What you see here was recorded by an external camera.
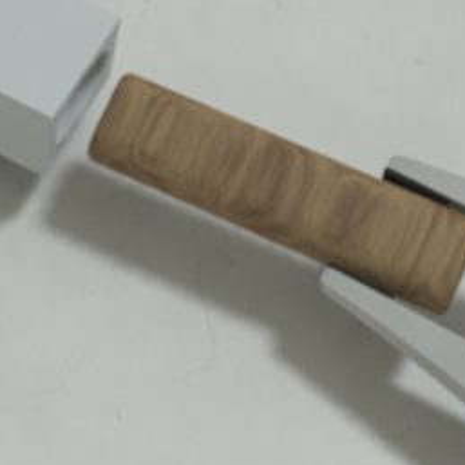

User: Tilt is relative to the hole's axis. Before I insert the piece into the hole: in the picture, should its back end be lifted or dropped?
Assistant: Dropped
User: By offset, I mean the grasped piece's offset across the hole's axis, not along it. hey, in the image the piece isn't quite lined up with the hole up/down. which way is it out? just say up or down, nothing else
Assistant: down
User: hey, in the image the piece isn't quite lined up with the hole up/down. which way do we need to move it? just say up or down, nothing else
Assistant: up
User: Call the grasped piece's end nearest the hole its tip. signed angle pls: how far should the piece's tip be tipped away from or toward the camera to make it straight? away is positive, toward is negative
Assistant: +2°
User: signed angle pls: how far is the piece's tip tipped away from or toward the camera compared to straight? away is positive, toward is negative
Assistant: -2°
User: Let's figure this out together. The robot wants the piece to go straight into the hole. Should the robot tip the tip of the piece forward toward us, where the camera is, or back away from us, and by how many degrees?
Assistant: Back away from us, 2 degrees.
